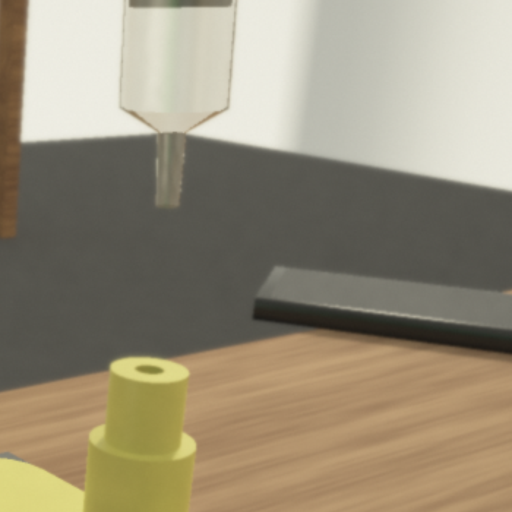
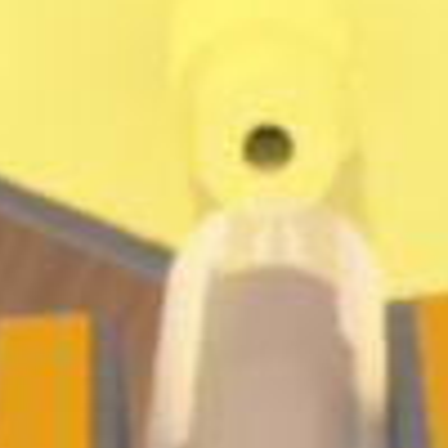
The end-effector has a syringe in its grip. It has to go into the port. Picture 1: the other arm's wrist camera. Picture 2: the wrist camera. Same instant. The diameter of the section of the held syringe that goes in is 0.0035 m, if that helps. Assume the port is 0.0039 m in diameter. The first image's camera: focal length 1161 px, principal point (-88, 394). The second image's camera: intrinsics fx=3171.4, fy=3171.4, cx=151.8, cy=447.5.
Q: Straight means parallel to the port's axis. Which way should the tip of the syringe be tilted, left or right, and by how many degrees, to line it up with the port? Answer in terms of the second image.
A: Left, 2 degrees

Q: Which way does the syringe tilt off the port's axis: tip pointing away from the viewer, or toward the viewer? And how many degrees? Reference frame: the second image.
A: 0 deg
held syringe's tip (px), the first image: (167, 206)
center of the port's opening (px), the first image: (149, 369)
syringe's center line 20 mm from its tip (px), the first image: (177, 40)
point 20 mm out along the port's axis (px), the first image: (164, 220)
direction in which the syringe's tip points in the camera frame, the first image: [0.01, 0.95, 0.33]
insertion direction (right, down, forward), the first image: [-0.03, 0.94, 0.34]
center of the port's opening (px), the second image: (268, 149)
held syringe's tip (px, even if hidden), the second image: (278, 239)
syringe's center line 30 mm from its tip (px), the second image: (271, 400)
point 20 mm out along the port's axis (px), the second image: (275, 232)
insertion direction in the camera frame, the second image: [0.01, -0.36, 0.93]
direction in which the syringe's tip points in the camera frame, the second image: [0.05, -0.37, 0.93]
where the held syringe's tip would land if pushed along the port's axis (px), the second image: (269, 147)
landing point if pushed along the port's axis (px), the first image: (150, 369)

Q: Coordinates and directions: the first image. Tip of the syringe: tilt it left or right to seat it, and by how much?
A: Left by 2°

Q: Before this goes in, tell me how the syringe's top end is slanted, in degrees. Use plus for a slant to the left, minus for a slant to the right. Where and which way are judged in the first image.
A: +2°
